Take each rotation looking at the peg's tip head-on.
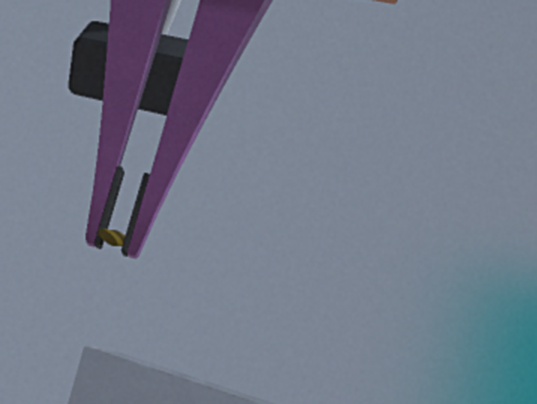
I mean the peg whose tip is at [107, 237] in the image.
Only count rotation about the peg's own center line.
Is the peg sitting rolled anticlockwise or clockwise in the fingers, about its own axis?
Clockwise

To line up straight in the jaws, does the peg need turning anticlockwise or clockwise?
Anticlockwise
